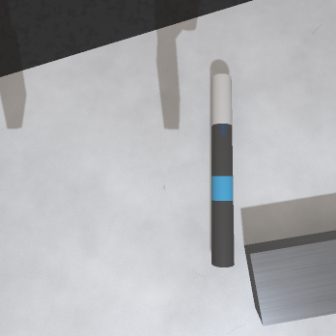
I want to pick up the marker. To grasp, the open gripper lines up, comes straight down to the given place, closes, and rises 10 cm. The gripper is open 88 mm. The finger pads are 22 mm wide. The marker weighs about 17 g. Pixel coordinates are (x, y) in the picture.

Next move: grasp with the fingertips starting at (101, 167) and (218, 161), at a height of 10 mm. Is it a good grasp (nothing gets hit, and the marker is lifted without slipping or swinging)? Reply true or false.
false
